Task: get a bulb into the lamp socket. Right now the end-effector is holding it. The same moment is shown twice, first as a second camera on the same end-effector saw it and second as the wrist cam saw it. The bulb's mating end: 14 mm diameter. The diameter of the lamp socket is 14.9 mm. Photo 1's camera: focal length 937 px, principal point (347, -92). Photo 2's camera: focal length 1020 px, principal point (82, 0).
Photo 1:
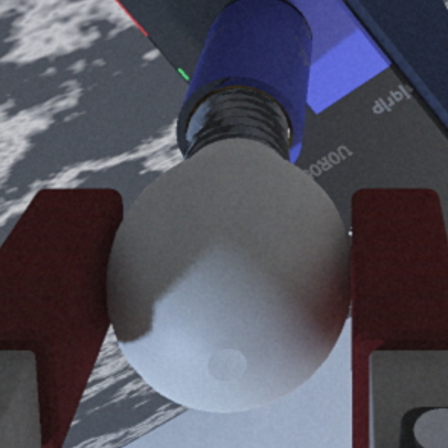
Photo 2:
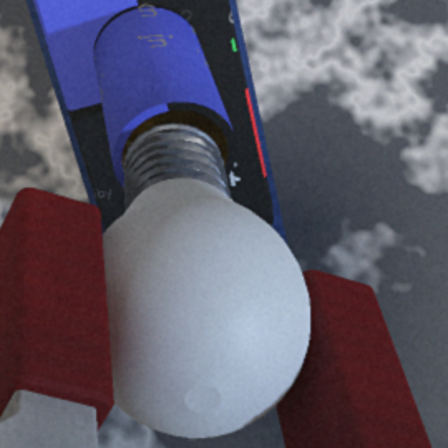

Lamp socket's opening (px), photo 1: (239, 134)
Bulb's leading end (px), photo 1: (238, 131)
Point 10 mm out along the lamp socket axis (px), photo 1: (229, 174)
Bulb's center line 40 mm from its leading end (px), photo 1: (228, 342)
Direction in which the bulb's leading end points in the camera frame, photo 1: [-0.09, -0.28, 0.96]
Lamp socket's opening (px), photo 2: (175, 155)
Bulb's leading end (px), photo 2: (172, 164)
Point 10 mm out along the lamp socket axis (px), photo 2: (187, 199)
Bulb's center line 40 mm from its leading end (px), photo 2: (200, 378)
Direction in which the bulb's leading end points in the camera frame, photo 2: [0.01, -0.40, 0.92]
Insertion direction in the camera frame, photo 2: [-0.08, -0.43, 0.90]
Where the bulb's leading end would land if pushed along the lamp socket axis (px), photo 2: (172, 160)
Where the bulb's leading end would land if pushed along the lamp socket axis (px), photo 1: (239, 128)

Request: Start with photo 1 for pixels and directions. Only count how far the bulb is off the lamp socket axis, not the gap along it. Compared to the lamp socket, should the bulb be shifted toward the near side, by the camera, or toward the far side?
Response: Toward the far side, 0.9 mm.

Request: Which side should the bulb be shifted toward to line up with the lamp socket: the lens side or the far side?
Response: the far side

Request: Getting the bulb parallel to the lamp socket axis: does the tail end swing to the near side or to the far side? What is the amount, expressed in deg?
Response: Far side, 1 degree

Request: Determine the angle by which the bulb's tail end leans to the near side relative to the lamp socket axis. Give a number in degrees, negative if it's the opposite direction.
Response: 1

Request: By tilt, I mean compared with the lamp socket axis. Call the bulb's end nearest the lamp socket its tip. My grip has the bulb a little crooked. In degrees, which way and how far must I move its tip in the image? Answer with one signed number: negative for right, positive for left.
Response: -5°

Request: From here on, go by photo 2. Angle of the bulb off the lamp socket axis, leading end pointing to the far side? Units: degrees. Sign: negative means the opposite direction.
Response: 3

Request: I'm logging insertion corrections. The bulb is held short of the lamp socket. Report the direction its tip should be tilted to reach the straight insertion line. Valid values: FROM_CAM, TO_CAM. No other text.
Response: TO_CAM
